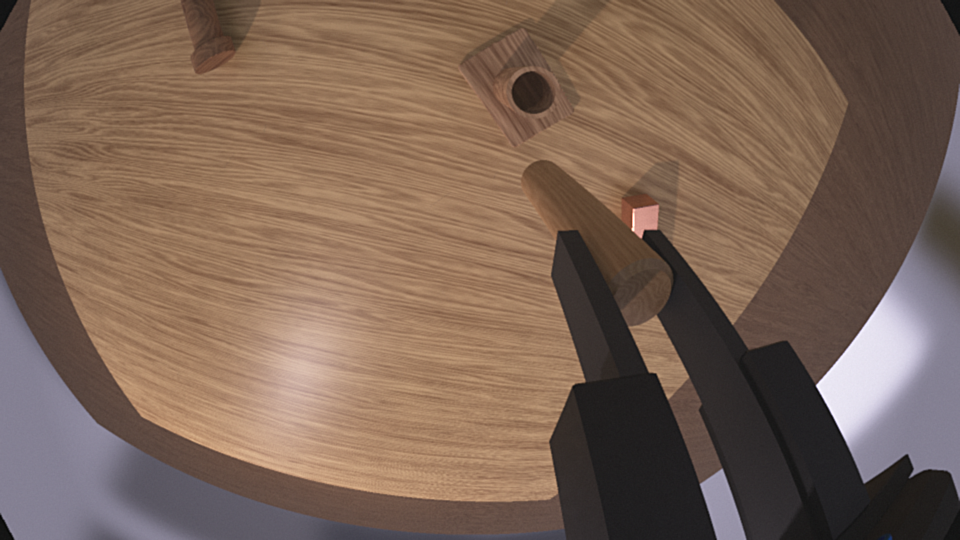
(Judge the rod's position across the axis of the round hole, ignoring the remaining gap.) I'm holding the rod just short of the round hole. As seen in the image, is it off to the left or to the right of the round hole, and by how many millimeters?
To the right, 2.6 mm

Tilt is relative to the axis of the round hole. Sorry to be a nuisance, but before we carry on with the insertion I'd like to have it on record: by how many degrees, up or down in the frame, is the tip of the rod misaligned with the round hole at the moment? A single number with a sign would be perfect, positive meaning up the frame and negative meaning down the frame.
-2°

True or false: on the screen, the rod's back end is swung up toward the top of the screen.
True

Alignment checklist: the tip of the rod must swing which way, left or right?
right

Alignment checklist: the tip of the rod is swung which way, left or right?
left

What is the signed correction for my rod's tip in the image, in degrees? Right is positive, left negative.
2°

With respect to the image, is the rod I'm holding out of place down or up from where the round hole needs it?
down

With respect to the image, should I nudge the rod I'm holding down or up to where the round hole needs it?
up

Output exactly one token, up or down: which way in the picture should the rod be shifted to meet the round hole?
up
